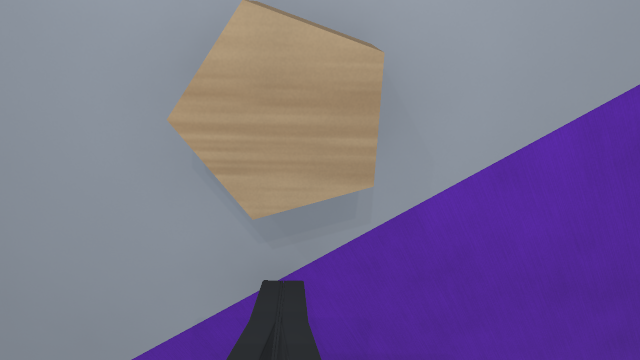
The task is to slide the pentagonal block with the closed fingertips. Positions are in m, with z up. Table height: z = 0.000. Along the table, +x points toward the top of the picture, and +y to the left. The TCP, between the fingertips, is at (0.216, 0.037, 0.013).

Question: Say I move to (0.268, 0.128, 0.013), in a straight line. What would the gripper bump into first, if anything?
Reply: Nothing

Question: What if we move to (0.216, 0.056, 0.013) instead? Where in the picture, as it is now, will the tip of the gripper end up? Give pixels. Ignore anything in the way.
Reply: (233, 306)

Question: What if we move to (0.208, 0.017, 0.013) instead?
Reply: (335, 319)
